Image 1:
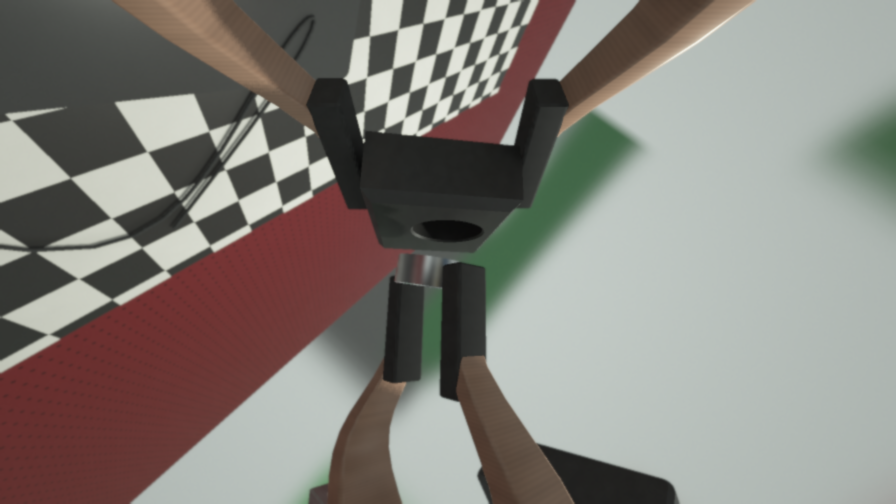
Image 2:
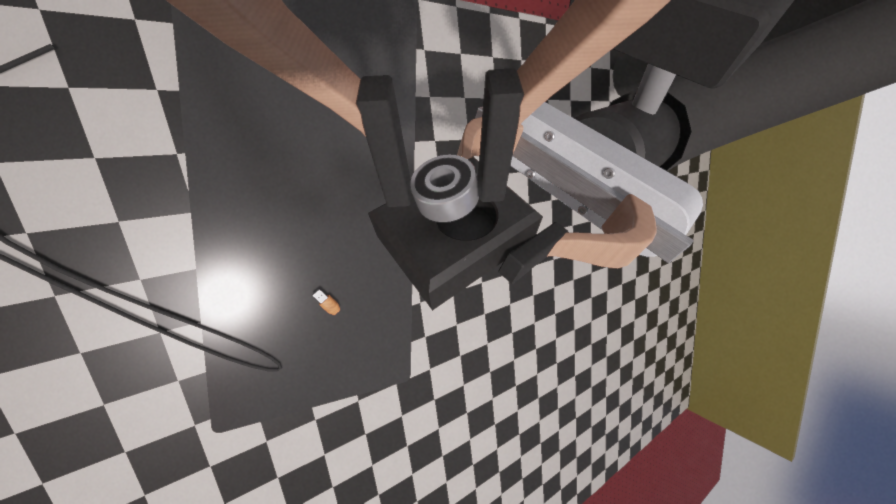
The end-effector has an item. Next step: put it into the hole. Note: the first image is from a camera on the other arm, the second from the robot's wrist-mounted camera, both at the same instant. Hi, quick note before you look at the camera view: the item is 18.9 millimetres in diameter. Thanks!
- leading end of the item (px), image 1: (431, 259)
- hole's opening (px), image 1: (447, 232)
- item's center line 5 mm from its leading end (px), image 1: (429, 276)
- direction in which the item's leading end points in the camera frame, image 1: [0.14, -0.98, 0.12]
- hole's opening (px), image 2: (465, 213)
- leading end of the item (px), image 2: (447, 196)
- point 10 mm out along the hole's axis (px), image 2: (466, 191)
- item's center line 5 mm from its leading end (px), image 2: (444, 184)
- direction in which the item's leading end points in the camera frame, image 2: [0.20, 0.52, 0.83]
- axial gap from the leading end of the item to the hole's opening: 7.2 mm
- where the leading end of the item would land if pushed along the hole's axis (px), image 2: (448, 211)
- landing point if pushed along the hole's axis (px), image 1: (432, 235)

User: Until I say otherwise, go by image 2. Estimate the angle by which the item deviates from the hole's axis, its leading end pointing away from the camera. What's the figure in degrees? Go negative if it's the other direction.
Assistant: 0

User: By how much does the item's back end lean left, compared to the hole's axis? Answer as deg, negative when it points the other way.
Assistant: 10

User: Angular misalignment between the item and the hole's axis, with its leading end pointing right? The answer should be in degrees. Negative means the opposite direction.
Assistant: 10

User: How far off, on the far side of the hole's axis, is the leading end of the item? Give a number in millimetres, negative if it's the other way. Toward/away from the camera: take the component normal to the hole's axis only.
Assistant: 0.7

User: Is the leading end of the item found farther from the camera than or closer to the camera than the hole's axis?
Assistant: farther
